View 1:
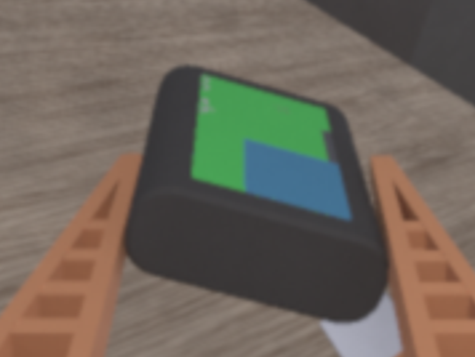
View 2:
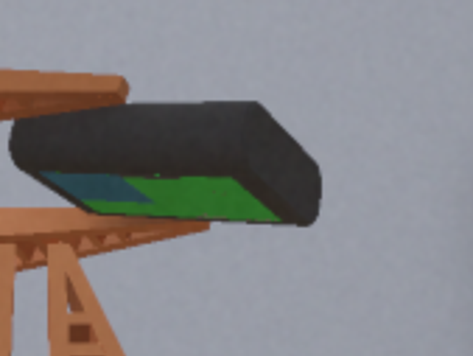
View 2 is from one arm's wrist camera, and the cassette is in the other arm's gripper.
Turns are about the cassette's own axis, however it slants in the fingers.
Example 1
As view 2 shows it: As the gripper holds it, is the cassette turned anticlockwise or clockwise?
anticlockwise

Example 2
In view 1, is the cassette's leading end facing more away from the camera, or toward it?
away

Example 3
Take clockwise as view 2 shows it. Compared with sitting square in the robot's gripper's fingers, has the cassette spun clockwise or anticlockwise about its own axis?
anticlockwise
